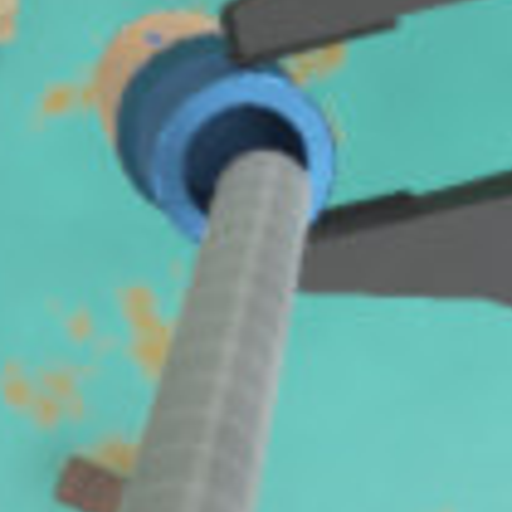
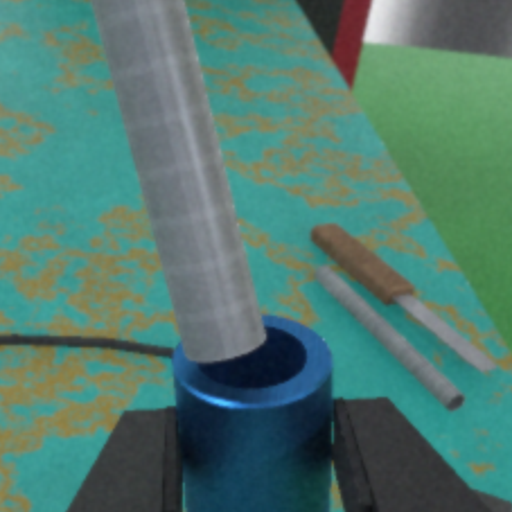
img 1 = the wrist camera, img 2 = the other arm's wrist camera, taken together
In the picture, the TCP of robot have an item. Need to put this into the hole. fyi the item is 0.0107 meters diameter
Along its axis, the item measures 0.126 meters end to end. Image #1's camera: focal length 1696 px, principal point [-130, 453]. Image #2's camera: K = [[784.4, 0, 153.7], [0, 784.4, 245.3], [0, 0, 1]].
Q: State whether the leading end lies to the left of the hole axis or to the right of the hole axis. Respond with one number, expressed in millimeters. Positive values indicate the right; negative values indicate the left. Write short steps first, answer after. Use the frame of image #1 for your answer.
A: Leading end at [263, 195], hole at [245, 167]
Gap along the axis ≈ 2.6 mm
Pushed straight in, it lands at [260, 192]
Its miss has a component of 17.3 px to the right
Scale that way ≈ 8.72 px/mm
Offset = 17.3 / 8.72 = 2.0 mm
So: +2.0

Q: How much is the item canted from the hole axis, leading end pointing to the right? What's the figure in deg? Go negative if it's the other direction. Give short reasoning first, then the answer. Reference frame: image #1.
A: Leading end at [263, 195]
50 mm back along its center line: [213, 405]
If it were straight, that would be at [344, 282]
The difference has a component of 117.4 px to the left
At about 11.41 px/mm, that's 117.4 / 11.41 = 10.3 mm
Its rear end leans asin(10.3 / 50) = 12° that way, so its leading end points to the right
So: +12

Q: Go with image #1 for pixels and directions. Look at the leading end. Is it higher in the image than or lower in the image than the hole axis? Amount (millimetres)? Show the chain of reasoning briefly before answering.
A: Leading end at [263, 195], hole at [245, 167]
Gap along the axis ≈ 2.6 mm
Pushed straight in, it lands at [260, 192]
Its miss has a component of 25.2 px toward the bottom of the picture
Scale that way ≈ 8.64 px/mm
Offset = 25.2 / 8.64 = 2.9 mm
So: 2.9 mm lower

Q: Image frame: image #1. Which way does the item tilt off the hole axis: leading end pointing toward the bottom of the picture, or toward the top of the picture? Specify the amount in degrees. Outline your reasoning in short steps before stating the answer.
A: Leading end at [263, 195]
50 mm back along its center line: [213, 405]
If it were straight, that would be at [344, 282]
The difference has a component of 131.8 px toward the bottom of the picture
At about 10.97 px/mm, that's 131.8 / 10.97 = 12.0 mm
Its rear end leans asin(12.0 / 50) = 14° that way, so its leading end points toward the top of the picture
So: 14 degrees up
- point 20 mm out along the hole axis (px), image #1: [269, 192]
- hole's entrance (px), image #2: [251, 354]
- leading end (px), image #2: [225, 344]
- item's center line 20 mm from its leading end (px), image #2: [187, 196]
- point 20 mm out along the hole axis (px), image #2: [245, 217]
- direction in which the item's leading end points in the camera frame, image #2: [0.25, 0.95, 0.18]
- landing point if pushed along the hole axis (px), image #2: [226, 361]

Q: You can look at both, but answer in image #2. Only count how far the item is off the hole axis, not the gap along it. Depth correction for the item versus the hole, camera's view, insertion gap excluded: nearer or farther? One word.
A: farther

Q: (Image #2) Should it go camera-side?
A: No.
